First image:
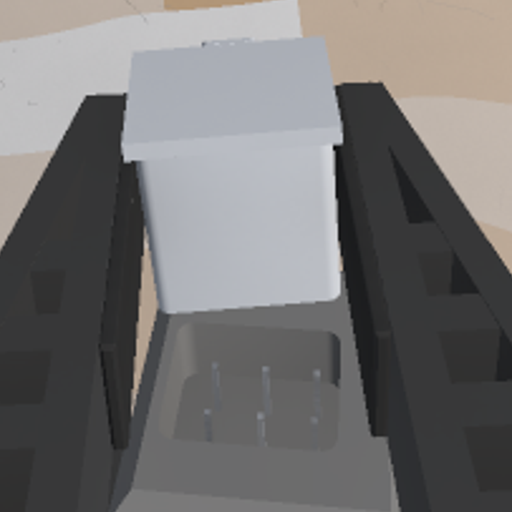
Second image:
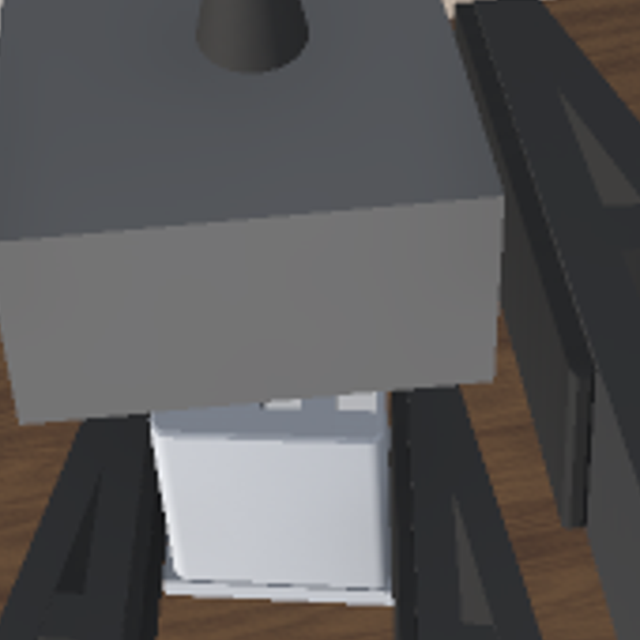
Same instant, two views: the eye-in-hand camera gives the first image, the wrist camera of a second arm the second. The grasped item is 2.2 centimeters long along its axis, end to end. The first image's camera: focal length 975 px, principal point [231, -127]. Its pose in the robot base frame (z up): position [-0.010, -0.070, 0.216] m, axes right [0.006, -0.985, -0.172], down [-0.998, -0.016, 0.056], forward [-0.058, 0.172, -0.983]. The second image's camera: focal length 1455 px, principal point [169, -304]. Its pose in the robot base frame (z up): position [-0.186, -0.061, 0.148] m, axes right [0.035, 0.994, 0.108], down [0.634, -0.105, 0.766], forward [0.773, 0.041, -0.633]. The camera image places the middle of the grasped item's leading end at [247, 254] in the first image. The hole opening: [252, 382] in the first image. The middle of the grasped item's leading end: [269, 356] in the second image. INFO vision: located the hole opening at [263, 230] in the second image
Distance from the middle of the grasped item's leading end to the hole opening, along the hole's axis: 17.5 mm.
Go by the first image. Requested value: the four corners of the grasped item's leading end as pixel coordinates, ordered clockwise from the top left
[163, 213], [326, 200], [342, 301], [157, 316]
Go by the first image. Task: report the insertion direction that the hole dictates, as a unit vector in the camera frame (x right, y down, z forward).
[0.06, 0.91, 0.41]
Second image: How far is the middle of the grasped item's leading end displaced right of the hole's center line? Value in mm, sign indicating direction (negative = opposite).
-0.1
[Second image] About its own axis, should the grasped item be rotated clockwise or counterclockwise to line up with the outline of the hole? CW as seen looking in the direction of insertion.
clockwise
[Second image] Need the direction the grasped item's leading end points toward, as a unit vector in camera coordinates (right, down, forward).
[-0.10, -0.86, -0.49]
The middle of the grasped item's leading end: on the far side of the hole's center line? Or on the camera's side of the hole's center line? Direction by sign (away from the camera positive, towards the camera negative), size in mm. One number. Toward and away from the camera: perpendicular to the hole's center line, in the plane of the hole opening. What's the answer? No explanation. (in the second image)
+1.8
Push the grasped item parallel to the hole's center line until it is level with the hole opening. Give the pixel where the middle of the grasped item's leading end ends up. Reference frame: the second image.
[260, 210]
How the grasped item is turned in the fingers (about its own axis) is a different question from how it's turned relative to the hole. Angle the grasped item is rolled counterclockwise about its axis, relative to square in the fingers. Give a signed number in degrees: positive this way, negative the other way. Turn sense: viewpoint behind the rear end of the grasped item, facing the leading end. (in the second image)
0
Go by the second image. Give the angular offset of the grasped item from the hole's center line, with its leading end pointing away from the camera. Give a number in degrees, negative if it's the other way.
0
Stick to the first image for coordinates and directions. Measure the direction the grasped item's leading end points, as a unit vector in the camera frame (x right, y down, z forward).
[0.08, 0.91, 0.40]
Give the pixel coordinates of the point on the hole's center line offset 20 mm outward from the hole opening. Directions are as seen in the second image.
[273, 395]
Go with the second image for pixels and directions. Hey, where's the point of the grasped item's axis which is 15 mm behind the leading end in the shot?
[280, 465]
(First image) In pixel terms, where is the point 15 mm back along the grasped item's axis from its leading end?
[235, 144]
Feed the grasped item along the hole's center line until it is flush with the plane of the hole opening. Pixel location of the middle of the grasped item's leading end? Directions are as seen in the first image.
[254, 368]
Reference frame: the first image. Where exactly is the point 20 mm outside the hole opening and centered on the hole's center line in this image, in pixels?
[243, 250]
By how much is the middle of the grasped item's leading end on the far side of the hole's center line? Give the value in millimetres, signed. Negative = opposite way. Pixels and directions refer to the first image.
+1.8
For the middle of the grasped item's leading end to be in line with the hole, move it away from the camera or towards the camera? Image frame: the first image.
towards
